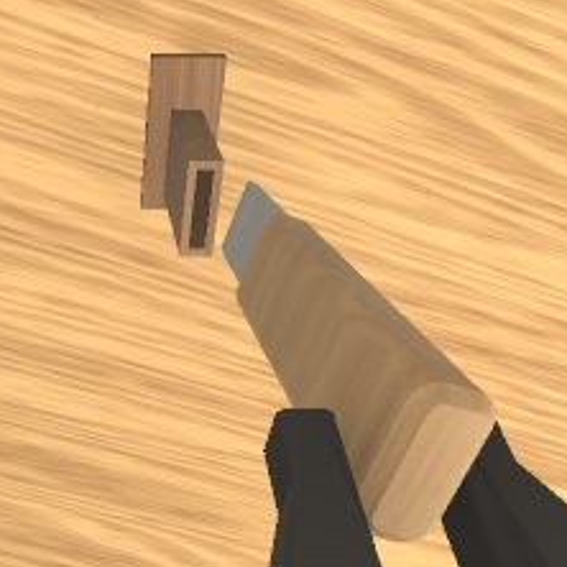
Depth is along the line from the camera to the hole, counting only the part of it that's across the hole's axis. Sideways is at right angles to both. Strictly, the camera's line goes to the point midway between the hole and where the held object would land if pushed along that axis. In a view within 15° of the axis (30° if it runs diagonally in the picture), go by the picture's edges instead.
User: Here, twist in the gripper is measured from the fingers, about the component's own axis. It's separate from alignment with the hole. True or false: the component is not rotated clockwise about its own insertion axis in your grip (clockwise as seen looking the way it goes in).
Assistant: False
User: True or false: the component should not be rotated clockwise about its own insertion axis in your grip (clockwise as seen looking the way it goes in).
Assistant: True
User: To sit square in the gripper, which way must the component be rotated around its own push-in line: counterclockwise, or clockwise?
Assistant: It must be rotated counterclockwise, by 17 degrees.
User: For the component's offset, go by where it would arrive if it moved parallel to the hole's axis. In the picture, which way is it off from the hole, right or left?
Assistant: right
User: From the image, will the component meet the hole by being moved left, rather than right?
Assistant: Yes
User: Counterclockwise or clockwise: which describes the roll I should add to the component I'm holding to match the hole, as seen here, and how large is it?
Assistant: Counterclockwise, 16°.
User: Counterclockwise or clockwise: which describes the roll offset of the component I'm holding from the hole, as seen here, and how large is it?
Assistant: Clockwise, 16°.
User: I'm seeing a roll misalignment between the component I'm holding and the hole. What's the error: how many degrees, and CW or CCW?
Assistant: 16° CW
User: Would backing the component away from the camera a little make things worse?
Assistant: Yes
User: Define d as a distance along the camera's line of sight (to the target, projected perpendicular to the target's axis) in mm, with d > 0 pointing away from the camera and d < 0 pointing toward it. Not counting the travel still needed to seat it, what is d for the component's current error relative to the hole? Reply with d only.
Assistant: 4
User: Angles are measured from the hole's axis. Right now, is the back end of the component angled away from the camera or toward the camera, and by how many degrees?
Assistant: Toward the camera, 11 degrees
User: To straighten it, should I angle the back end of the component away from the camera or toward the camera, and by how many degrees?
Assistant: Away from the camera, 11 degrees
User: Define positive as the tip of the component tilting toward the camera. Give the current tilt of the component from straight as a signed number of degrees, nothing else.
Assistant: -11
